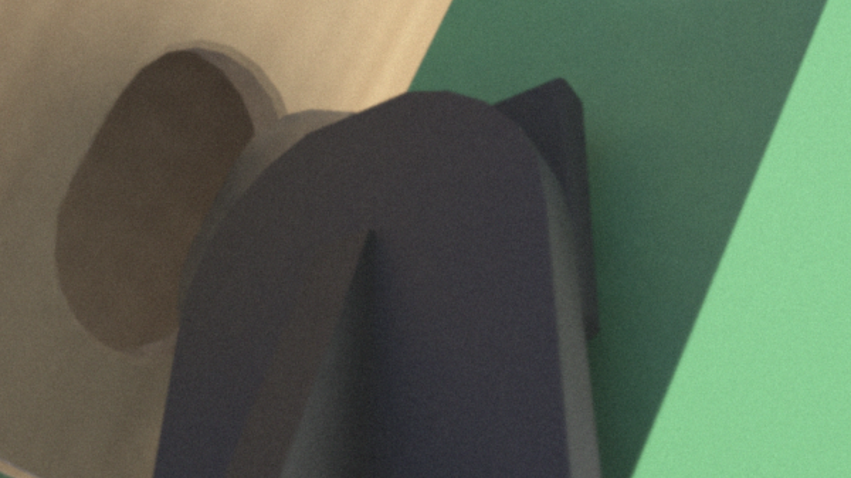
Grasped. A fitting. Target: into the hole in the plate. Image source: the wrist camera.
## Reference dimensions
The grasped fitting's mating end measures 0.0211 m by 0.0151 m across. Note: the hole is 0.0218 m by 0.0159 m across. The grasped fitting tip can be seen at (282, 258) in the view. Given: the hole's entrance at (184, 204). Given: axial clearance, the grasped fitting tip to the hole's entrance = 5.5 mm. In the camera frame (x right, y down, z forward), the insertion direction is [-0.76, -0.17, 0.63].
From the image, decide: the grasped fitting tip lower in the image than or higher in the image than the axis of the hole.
lower
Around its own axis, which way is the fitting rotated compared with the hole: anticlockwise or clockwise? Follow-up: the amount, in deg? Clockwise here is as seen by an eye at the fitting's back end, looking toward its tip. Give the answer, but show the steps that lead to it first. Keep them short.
Across its tip, its midline runs from (216, 387) to (344, 136)
Matched to the hole, that would run from (216, 387) to (344, 136)
So it's rolled about 0°
=> 0°
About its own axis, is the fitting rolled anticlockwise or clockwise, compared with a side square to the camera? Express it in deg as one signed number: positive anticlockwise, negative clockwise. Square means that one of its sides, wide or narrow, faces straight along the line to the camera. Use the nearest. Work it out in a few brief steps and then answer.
Across its tip, its midline runs from (216, 387) to (344, 136)
Square to the camera, that would run from (257, 401) to (306, 114)
So it's rolled about 23° clockwise
=> -23
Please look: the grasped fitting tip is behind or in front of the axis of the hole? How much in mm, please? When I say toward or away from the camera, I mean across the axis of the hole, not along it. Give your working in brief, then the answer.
Tip at (282, 258), hole at (184, 204)
Gap along the axis ≈ 5.5 mm
Pushed straight in, it lands at (229, 249)
Its miss has a component of 51.2 px away from the viewer
Scale that way ≈ 11.46 px/mm
Offset = 51.2 / 11.46 = 4.5 mm
=> behind, 4.5 mm
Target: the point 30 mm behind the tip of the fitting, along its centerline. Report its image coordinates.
(660, 326)
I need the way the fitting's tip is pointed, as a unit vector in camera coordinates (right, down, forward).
[-0.76, -0.17, 0.63]
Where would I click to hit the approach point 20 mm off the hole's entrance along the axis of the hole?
(399, 237)
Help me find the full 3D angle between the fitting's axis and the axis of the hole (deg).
0°
